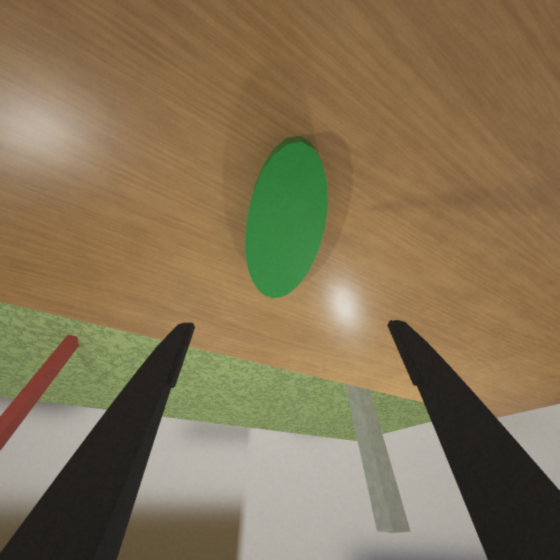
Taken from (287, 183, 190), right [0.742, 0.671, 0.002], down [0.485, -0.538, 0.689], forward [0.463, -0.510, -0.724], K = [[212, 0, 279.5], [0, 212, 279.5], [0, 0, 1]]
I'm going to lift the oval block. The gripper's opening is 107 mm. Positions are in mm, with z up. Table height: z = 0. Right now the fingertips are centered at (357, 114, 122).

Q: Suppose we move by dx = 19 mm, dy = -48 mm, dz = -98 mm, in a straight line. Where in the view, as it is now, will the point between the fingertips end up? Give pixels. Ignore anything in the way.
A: (268, 272)

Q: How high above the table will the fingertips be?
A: 24 mm

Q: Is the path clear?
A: Yes.

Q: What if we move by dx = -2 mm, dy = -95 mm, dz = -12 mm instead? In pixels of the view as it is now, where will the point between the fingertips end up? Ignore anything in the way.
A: (207, 360)

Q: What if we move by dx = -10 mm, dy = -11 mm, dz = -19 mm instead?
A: (265, 298)
